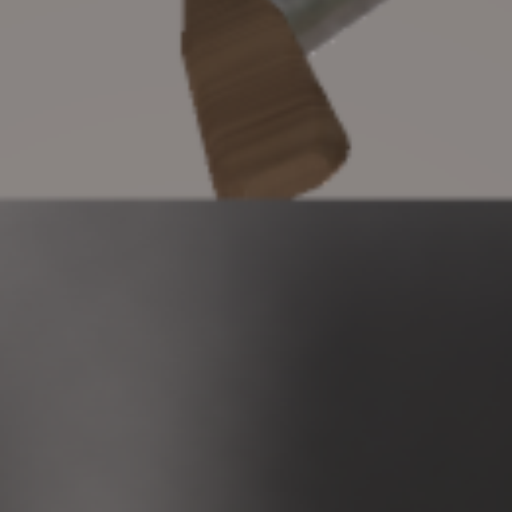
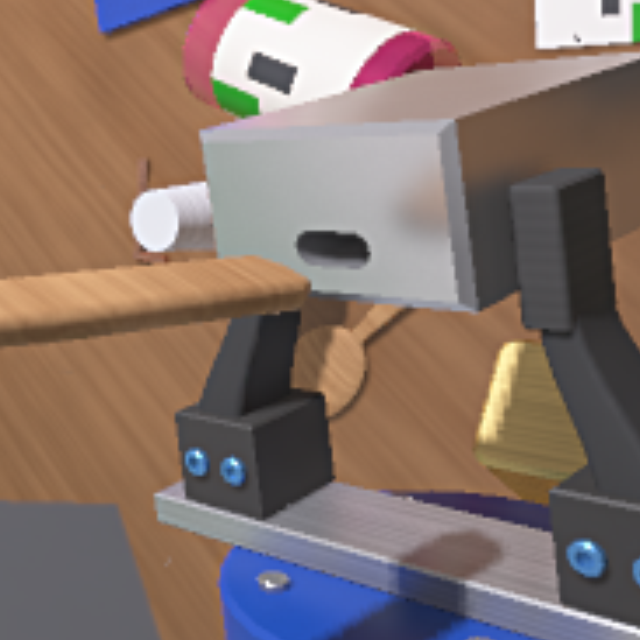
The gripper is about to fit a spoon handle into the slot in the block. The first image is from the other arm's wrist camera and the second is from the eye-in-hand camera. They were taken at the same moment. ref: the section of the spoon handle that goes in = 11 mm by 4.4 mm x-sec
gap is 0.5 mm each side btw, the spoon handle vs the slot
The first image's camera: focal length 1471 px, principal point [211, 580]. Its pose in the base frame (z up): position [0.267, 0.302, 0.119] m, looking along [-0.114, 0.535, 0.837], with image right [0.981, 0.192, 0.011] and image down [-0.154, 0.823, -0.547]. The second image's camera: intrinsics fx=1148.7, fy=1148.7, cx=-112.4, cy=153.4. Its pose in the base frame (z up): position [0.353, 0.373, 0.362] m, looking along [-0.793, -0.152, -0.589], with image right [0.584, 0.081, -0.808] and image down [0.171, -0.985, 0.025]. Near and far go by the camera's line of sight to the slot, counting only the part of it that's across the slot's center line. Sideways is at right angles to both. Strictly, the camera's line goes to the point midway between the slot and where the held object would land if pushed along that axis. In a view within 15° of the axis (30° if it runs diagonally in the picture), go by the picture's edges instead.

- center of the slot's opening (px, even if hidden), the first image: [232, 298]
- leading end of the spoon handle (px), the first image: [287, 182]
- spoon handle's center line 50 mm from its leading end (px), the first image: [230, 29]
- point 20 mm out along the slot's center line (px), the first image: [229, 159]
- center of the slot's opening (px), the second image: [331, 249]
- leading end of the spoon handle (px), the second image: [292, 279]
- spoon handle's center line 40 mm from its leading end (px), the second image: [62, 306]
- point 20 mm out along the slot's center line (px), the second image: [247, 283]
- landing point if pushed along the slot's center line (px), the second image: [358, 252]
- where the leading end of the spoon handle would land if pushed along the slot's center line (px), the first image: [296, 295]
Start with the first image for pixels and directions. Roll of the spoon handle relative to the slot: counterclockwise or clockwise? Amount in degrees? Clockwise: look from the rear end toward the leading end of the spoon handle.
clockwise, 21°
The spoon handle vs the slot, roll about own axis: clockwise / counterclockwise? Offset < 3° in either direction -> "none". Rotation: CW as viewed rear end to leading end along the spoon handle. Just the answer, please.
clockwise
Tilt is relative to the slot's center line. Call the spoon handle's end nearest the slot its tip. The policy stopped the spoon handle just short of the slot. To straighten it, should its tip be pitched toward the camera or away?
Its tip should be pitched away from the camera.
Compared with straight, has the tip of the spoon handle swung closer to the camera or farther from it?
closer
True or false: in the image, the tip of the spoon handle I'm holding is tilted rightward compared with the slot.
True
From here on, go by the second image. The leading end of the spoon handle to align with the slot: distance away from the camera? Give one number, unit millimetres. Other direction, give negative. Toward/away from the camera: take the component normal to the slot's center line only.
3.9
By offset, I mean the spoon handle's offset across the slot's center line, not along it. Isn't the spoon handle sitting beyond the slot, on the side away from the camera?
No
